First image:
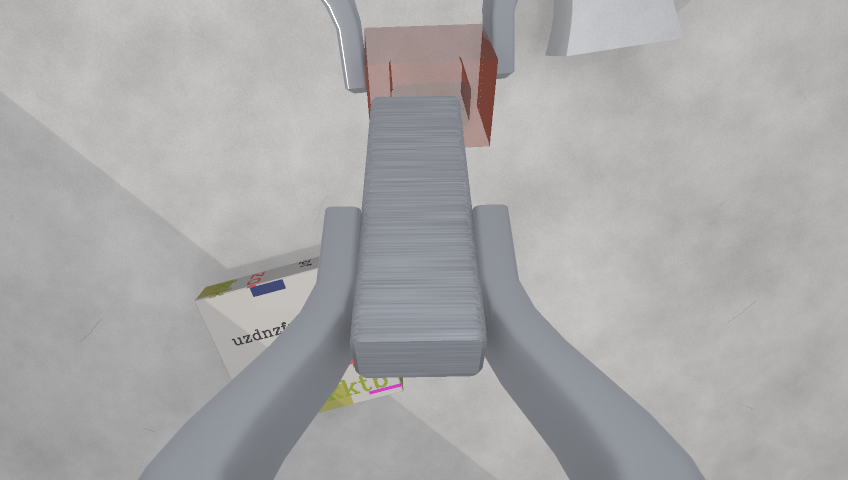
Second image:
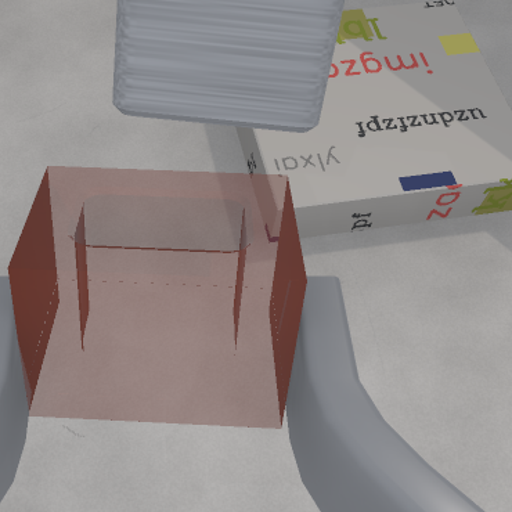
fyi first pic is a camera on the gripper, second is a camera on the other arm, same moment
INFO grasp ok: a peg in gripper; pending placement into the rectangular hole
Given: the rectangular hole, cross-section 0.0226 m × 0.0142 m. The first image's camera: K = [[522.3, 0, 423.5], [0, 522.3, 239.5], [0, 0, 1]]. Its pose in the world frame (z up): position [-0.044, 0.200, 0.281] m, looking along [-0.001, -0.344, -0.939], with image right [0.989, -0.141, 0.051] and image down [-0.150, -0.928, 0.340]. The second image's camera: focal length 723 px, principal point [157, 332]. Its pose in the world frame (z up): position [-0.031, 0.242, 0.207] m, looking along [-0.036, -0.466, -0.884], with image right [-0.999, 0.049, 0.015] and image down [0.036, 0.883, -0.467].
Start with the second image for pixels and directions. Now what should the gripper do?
Tilt the peg's tail end 4° left and 4° closer to the camera, pivoting on its leading end. Move the peg 6 mm left and 8 mm farther from the camera. Then slide it straight in.

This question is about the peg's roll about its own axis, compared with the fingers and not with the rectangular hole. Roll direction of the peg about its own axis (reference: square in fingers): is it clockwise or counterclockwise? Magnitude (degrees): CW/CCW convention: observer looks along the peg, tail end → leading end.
0°
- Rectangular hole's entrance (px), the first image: [431, 108]
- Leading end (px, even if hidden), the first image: [415, 117]
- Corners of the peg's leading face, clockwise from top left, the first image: [373, 97], [456, 96], [454, 136], [377, 136]
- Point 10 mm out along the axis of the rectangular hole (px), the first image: [434, 126]
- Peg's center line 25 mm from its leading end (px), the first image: [416, 184]
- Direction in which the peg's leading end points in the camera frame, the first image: [-0.02, -0.74, 0.67]
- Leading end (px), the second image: [214, 107]
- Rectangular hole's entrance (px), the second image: [162, 216]
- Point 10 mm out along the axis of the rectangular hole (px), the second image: [163, 146]
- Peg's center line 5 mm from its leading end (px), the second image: [220, 59]
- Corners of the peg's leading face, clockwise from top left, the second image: [128, 83], [298, 100], [310, 133], [118, 114]
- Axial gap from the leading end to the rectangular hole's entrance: 18 mm
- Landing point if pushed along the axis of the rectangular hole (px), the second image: [204, 250]
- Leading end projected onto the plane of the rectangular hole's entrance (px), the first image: [410, 83]
